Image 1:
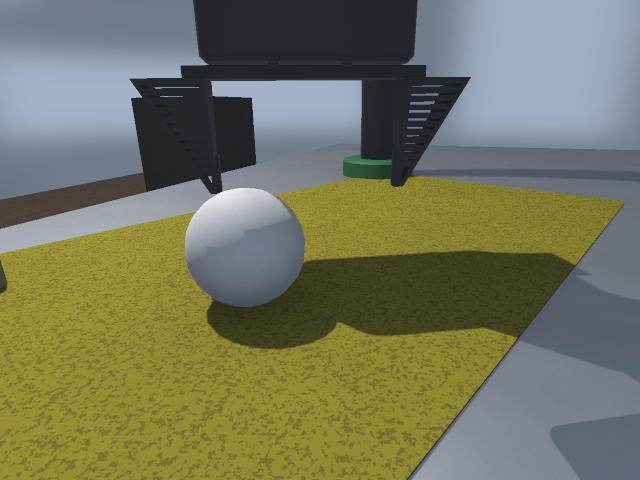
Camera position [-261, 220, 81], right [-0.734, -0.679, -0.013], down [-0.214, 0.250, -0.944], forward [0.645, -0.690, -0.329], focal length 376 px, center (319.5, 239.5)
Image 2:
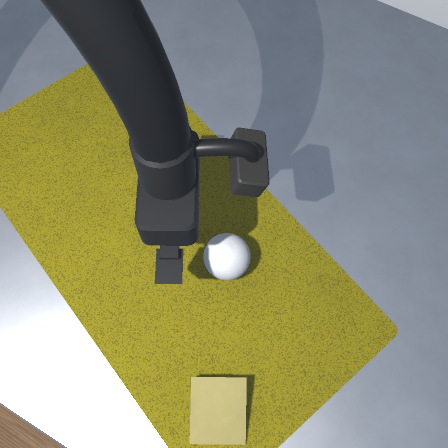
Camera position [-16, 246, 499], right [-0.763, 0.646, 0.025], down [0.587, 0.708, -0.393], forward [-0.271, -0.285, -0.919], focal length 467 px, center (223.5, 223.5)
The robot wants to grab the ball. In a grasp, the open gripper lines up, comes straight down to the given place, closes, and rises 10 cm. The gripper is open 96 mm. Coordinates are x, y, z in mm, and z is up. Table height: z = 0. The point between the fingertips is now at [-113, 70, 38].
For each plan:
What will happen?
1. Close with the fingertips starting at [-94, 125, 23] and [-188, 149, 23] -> It's held firmly, and lifts cleanly.
